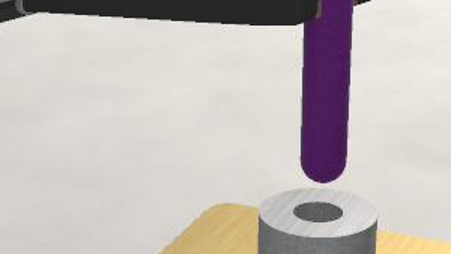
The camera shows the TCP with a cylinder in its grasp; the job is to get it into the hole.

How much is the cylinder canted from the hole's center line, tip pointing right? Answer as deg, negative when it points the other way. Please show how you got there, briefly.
Tip at (322,181)
30 mm back along its center line: (327,28)
If it were straight, that would be at (329,28)
The difference has a component of 1.2 px left
At about 5.53 px/mm, that's 1.2 / 5.53 = 0.2 mm
Its top leans asin(0.2 / 30) = 0° that way
Final answer: 0

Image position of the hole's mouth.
(318,211)

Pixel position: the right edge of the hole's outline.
(343,212)

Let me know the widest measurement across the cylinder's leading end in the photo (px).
21 px

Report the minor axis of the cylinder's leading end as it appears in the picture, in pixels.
8 px

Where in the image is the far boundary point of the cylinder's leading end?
(322,177)

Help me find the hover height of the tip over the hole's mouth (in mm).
6.8 mm

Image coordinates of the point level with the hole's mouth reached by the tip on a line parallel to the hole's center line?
(321,213)
